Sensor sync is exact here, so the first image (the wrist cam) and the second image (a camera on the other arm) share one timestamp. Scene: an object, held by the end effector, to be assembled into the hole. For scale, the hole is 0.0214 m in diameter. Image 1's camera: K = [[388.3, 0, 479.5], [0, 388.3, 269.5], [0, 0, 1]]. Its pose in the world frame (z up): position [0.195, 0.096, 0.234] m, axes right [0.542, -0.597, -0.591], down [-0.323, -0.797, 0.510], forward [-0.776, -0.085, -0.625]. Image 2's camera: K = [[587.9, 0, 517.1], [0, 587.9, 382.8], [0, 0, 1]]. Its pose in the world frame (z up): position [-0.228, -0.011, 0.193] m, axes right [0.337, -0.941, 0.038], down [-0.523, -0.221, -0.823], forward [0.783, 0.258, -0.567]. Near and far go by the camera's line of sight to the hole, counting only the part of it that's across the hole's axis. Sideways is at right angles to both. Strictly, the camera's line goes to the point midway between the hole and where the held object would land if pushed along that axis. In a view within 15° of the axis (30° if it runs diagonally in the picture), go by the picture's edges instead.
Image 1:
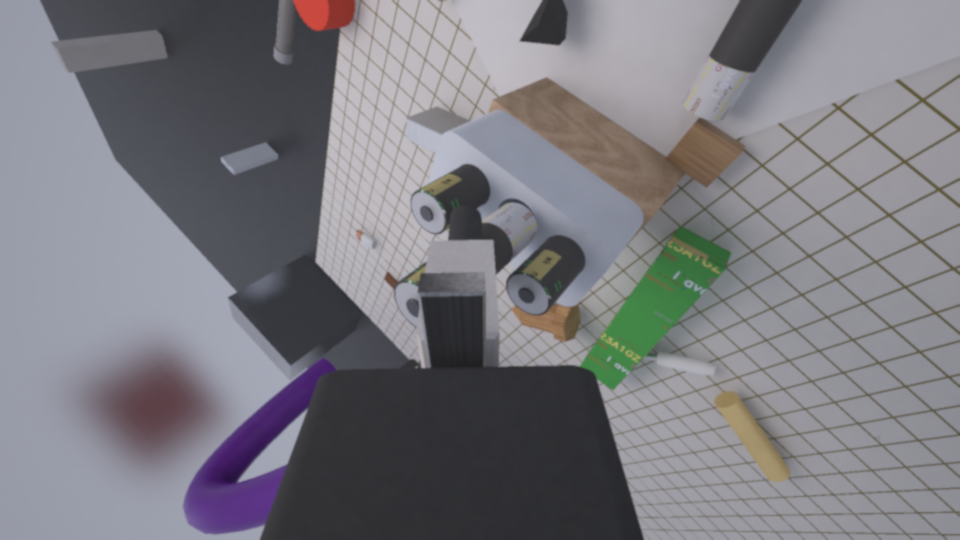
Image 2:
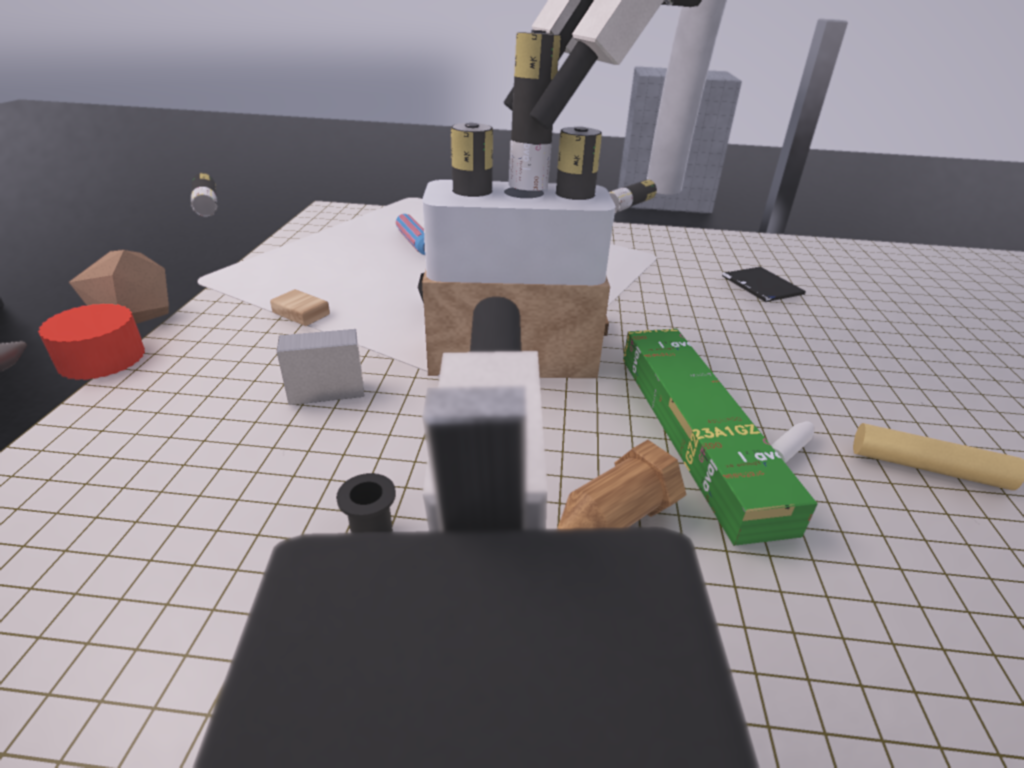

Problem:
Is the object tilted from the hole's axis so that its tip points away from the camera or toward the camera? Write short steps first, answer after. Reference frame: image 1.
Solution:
If it were straight, the object would be seen about 43° from end-on
It's seen about 38° from end-on
Its tail end leans 43 - 38 = 5° toward the camera, so its tip points away from the camera
Final answer: Away
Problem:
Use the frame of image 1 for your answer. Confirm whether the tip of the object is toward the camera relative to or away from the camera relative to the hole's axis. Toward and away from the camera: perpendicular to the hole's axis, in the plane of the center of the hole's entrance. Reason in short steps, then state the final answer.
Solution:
Image 1: tip at [517, 224], hole at [516, 219]
Image 2: tip at [528, 186], hole at [524, 192]
Let g be the gap along the axis, d the offset away from image 1's camera, and s the offset downward in image 1
s ≈ 1.8 mm
In image 1 it looks 0.9 mm out along the axis: 0.68 g + 0.74 d - 0.01 s = 0.9
In image 2 it looks 3.0 mm out along the axis: 0.96 g - 0.27 d - 0.07 s = 3.0
Solving: g = 2.9 mm, d = -1.4 mm
Final answer: Toward
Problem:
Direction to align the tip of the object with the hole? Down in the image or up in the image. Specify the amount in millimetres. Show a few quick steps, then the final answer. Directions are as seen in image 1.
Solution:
Tip at [517, 224], hole at [516, 219]
Gap along the axis ≈ 2.9 mm
Pushed straight in, it lands at [520, 221]
Its miss has a component of 3.8 px down in the image
Scale that way ≈ 2.15 px/mm
Offset = 3.8 / 2.15 = 1.8 mm
Final answer: Up, 1.8 mm
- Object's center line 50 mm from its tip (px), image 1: [452, 277]
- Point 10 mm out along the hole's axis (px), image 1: [504, 229]
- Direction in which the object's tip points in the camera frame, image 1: [0.55, -0.48, 0.69]
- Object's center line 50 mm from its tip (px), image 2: [535, 80]
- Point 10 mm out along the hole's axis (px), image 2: [524, 173]
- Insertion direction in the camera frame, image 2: [-0.04, 0.82, 0.57]
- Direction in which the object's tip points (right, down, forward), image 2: [-0.06, 0.86, 0.50]
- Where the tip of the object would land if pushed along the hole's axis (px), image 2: [527, 192]
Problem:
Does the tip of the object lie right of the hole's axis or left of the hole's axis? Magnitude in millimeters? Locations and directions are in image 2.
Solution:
Right, 2.1 mm
